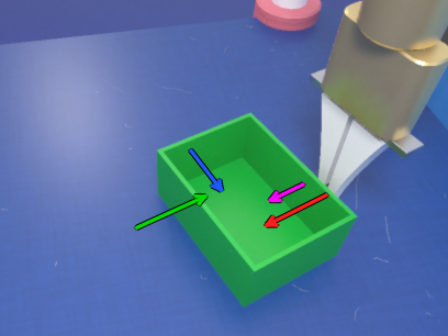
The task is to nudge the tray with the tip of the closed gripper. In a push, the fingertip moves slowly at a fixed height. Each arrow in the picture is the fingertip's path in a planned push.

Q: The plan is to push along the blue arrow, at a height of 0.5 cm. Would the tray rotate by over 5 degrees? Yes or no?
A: No

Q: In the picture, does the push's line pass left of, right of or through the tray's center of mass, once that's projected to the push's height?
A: Through it

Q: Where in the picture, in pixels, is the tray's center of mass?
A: (246, 208)

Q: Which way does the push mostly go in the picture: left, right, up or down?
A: down

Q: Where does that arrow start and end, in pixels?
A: From (190, 150) to (221, 189)
